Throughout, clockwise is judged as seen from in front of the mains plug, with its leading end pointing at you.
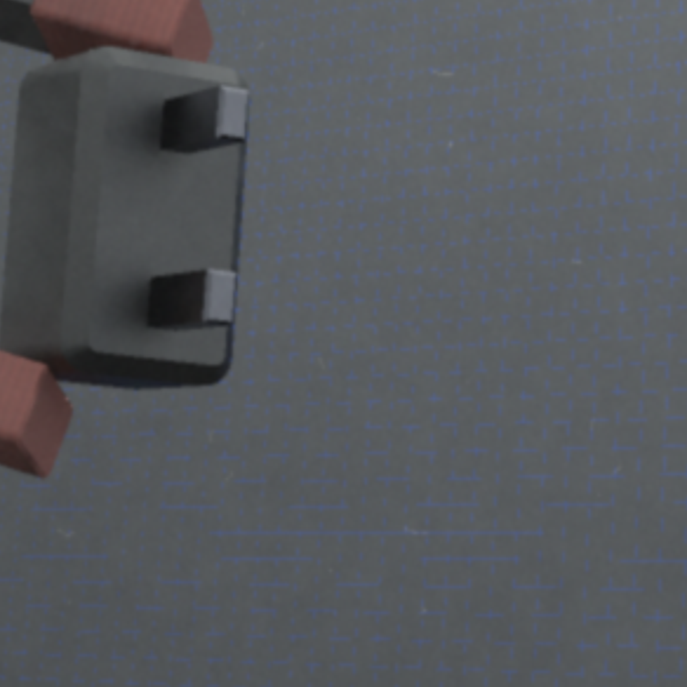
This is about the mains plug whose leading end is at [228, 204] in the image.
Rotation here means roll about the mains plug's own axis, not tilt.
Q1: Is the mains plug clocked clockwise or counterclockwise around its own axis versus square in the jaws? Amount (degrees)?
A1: 18.3° counterclockwise
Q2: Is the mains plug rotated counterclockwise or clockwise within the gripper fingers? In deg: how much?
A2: 18.3° counterclockwise
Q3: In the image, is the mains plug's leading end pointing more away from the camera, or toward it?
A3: Toward
